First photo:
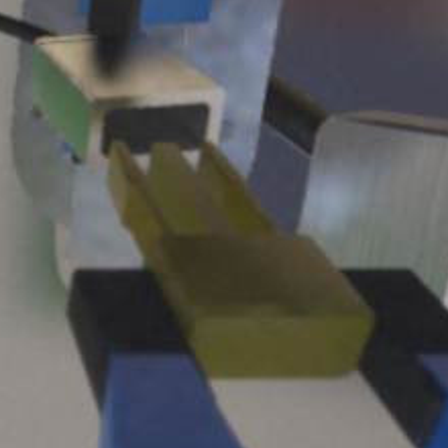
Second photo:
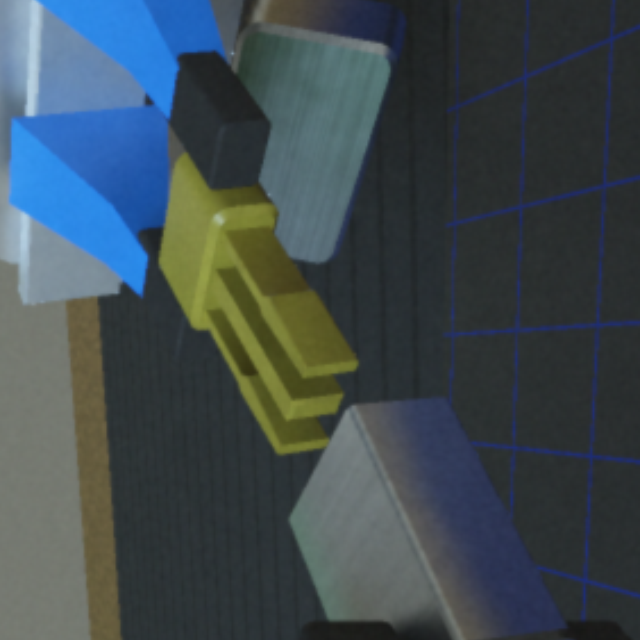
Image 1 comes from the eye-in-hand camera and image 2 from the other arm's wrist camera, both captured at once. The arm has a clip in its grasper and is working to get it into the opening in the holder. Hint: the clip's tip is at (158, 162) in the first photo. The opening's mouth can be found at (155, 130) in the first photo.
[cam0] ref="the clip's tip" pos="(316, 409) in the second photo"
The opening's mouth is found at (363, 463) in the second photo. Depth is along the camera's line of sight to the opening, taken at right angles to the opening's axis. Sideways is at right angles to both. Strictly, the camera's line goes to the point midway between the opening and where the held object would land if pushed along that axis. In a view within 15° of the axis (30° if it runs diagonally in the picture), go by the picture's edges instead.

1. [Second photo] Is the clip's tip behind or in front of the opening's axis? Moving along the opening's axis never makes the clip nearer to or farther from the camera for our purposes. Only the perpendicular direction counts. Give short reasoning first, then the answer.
The second photo: leading end at (316, 409), opening at (363, 463)
The first photo: leading end at (158, 162), opening at (155, 130)
Let g be the gap along the axis, d the offset away from the second photo's camera, and s the offset to the right in the second photo
s ≈ -2.4 mm
In the second photo it looks 8.6 mm out along the axis: 0.86 g - 0.52 d - 0.01 s = 8.6
In the first photo it looks 3.7 mm out along the axis: 0.52 g - 0.84 d - 0.14 s = 3.7
Solving: g = 12.1 mm, d = 3.5 mm
Answer: Behind
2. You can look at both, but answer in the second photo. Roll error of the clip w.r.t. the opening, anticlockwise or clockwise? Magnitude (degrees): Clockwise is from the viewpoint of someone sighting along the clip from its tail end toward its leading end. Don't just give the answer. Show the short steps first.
Across its leading end, its midline runs from (290, 413) to (342, 405)
Matched to the opening, that would run from (290, 412) to (341, 406)
So it's rolled about 2° clockwise
Answer: 2° clockwise
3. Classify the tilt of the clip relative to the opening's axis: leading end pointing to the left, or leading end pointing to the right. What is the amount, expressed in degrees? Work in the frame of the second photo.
5° right
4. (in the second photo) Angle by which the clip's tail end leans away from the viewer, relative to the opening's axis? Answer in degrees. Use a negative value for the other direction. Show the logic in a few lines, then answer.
Leading end at (316, 409)
30 mm back along its center line: (230, 266)
If it were straight, that would be at (244, 246)
The difference has a component of 9.7 px away from the viewer
At about 5.03 px/mm, that's 9.7 / 5.03 = 1.9 mm
Its tail end leans asin(1.9 / 30) = 4° that way, so its leading end points toward the viewer
Answer: 4
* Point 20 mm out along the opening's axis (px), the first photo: (210, 182)
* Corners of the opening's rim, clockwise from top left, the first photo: (104, 109), (212, 101), (204, 150), (99, 158)
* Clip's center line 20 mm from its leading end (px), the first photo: (201, 231)
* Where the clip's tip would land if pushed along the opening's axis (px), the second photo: (350, 486)
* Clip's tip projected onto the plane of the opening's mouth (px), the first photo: (128, 132)
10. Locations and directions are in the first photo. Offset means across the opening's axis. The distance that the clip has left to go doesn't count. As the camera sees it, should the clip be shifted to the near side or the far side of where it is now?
the far side
